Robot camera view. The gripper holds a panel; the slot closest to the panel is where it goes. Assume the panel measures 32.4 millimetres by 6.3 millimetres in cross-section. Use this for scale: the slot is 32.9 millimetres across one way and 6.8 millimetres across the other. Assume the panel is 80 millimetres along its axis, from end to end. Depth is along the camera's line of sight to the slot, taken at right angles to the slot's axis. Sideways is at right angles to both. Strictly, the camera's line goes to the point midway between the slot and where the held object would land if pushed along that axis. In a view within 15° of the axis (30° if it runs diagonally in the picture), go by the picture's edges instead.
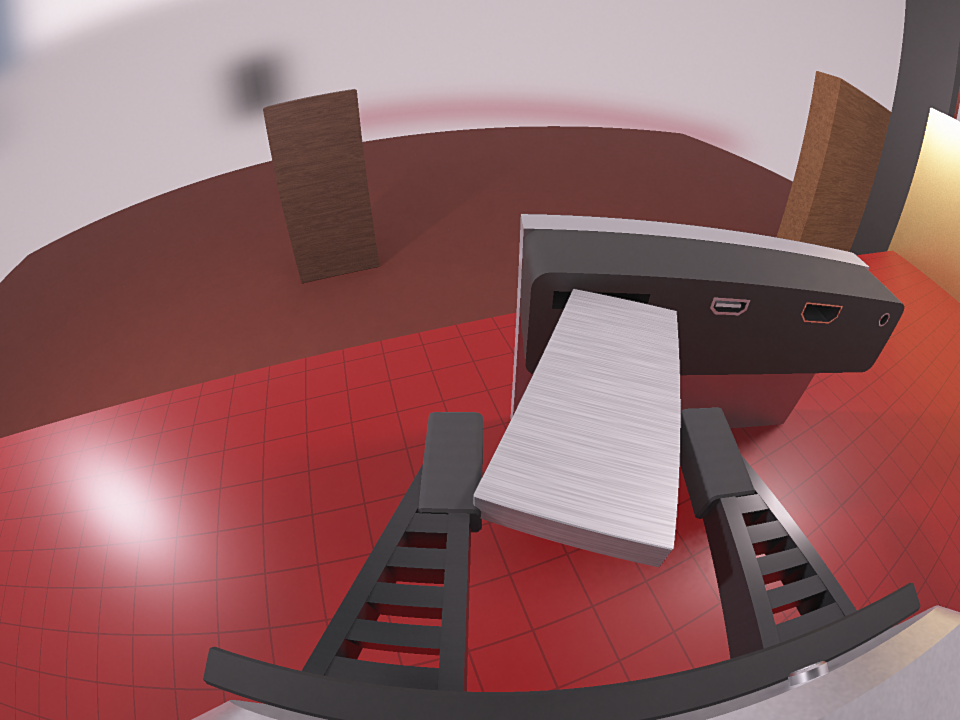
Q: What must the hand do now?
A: Tilt the panel's tail end 15° right and 16° farther from the camera, pivoting on its tip. Shift the panel 5.4 mm left and 1.2 mm farther from the camera. Then guide it straight in.
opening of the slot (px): (602, 301)
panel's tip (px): (623, 308)
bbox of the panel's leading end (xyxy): [571, 288, 676, 328]
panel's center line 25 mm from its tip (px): (615, 350)
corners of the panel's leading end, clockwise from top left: (573, 288), (676, 310), (671, 328), (571, 306)
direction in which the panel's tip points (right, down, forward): [0.37, -0.54, 0.76]
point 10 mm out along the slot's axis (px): (609, 319)
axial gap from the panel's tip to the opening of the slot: 9.4 mm
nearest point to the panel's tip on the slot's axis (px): (608, 317)
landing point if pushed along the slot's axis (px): (615, 292)
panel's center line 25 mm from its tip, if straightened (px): (646, 363)
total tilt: 22°
